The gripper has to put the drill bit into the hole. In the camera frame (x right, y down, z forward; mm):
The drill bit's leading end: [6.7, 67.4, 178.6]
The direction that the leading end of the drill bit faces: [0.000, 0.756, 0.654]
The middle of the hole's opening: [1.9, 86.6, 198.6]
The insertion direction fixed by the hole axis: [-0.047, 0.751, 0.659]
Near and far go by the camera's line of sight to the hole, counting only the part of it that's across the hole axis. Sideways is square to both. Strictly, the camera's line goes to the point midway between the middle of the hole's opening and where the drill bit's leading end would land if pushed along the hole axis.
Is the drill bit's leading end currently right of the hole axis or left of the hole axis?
right
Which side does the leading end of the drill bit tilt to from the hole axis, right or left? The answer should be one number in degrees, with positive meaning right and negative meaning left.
+3
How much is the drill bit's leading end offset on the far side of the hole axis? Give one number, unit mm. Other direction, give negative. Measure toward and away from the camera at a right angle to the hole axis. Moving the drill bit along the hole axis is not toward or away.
-1.8
